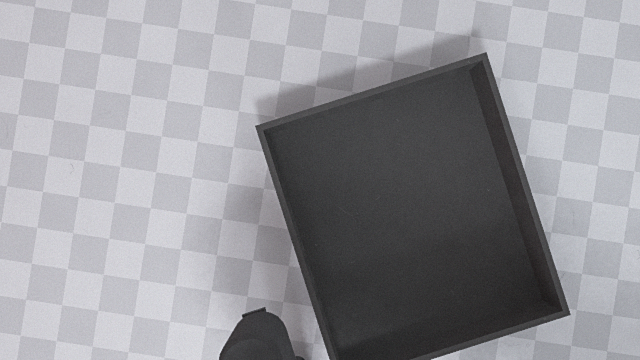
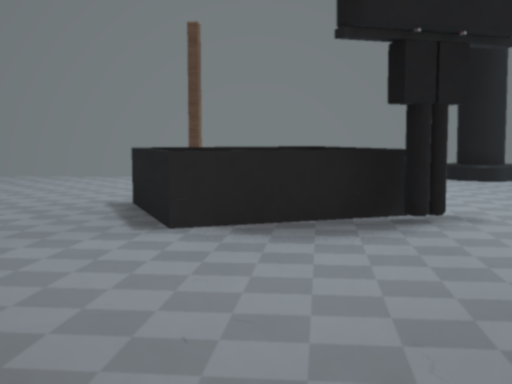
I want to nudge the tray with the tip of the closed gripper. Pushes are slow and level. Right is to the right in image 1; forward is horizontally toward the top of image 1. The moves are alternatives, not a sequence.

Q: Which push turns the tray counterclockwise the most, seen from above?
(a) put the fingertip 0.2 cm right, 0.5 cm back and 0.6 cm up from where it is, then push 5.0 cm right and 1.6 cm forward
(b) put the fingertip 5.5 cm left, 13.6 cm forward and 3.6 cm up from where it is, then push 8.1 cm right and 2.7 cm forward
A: (a)
